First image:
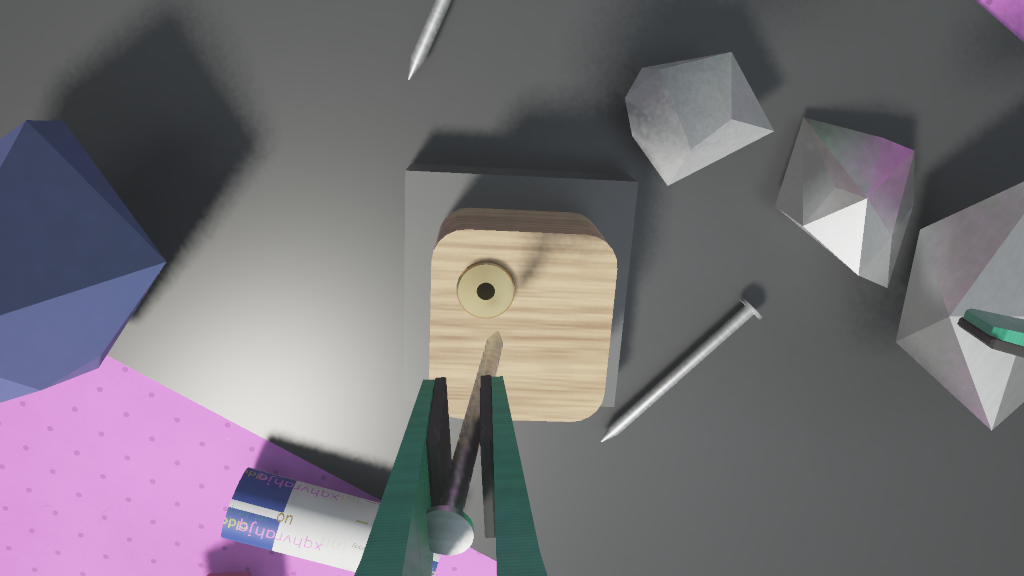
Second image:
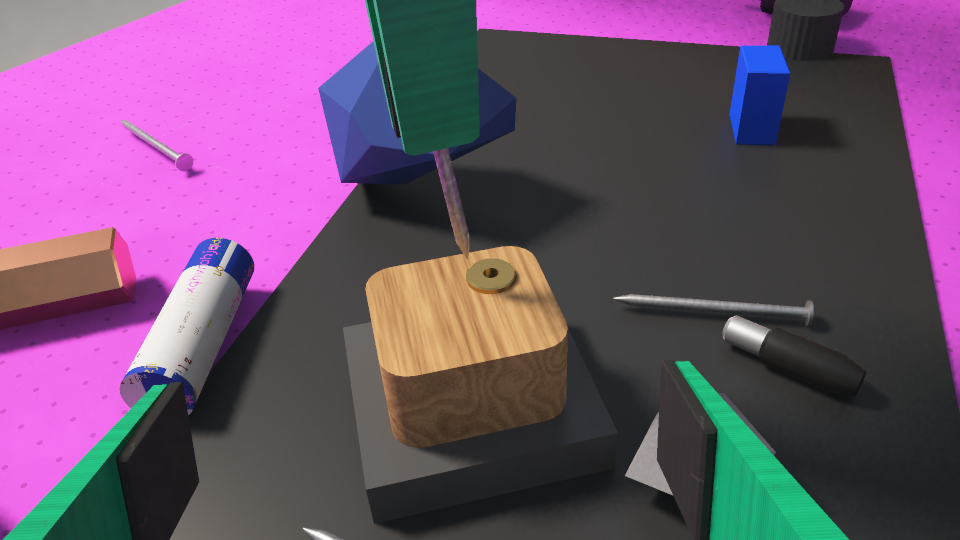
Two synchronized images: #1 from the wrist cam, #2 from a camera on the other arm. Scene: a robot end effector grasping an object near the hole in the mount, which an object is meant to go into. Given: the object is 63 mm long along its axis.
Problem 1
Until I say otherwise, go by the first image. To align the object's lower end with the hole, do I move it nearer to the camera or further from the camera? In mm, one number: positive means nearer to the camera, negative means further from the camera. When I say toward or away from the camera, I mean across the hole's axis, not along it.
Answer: 7

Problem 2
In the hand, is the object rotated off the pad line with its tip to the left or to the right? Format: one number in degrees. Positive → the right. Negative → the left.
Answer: 8

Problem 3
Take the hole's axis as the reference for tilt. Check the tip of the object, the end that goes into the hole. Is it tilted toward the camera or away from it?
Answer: Toward the camera

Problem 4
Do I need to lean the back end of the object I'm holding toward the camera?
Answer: Yes.

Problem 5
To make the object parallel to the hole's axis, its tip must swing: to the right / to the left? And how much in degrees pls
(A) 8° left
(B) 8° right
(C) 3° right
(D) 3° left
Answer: A

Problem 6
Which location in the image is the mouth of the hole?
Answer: (485, 291)

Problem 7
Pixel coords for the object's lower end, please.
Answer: (497, 331)

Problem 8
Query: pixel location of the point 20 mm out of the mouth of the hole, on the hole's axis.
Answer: (486, 320)

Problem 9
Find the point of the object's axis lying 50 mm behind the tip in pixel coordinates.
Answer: (460, 474)

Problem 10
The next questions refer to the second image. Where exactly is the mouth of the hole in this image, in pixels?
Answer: (490, 272)

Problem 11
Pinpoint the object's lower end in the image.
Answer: (467, 258)

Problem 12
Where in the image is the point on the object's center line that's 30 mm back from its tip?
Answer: (442, 156)

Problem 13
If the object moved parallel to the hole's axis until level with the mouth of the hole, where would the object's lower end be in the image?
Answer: (469, 284)

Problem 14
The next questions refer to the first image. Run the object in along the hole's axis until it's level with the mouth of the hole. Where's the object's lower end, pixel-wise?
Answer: (497, 318)
